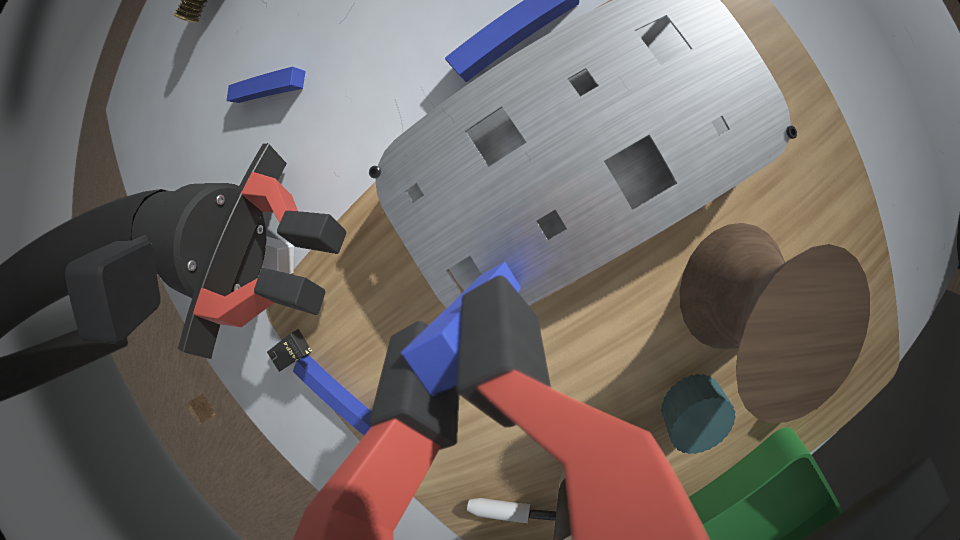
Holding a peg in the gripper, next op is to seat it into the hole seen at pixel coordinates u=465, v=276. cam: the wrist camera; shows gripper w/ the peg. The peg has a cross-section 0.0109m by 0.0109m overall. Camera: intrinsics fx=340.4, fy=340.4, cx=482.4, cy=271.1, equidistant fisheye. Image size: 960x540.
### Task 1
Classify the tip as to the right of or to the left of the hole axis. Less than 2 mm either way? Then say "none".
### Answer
right
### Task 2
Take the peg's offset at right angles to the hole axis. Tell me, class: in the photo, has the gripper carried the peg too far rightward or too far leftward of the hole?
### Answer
It has carried it too far rightward.
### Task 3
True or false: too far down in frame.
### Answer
True
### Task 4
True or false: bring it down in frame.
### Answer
False
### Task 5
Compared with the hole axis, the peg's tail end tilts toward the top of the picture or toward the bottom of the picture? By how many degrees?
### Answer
up, 0.2 degrees
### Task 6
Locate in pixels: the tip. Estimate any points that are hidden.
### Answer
(500, 281)
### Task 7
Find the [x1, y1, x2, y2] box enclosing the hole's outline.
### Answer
[445, 255, 486, 295]
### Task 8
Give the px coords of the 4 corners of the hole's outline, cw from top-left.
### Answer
(445, 270), (470, 255), (486, 281), (461, 295)
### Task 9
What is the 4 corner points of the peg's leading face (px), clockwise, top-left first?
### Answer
(481, 276), (504, 262), (519, 286), (496, 299)
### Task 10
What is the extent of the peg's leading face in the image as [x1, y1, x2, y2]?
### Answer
[481, 262, 519, 299]
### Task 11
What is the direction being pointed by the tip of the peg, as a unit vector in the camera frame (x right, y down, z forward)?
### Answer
[0.24, -0.22, 0.95]
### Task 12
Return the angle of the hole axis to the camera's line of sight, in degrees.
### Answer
21.7 degrees
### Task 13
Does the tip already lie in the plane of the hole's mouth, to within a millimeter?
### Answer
yes
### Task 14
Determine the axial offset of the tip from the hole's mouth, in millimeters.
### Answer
0 mm
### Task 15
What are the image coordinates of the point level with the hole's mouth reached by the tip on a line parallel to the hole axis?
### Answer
(500, 281)
